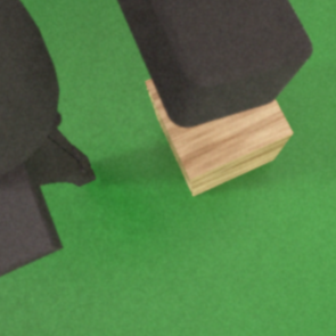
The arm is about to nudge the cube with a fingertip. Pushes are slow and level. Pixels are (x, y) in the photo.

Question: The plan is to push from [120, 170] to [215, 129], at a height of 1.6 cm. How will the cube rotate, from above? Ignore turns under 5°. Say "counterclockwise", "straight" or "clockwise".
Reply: straight

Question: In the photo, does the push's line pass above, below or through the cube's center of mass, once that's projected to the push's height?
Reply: Through it

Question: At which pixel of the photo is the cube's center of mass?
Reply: [216, 124]
